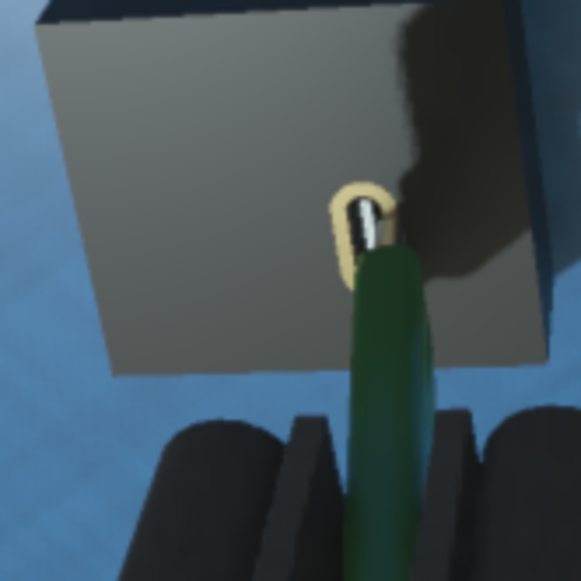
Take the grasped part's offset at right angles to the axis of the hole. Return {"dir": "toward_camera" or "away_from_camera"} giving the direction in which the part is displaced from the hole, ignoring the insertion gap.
{"dir": "away_from_camera"}

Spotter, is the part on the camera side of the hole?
No

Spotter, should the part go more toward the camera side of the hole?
Yes

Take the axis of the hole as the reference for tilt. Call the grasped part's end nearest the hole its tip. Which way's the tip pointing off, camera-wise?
Away from the camera.

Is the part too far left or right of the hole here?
right

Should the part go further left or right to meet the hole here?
left

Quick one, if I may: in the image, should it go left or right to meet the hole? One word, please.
left

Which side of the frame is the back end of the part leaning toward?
Right
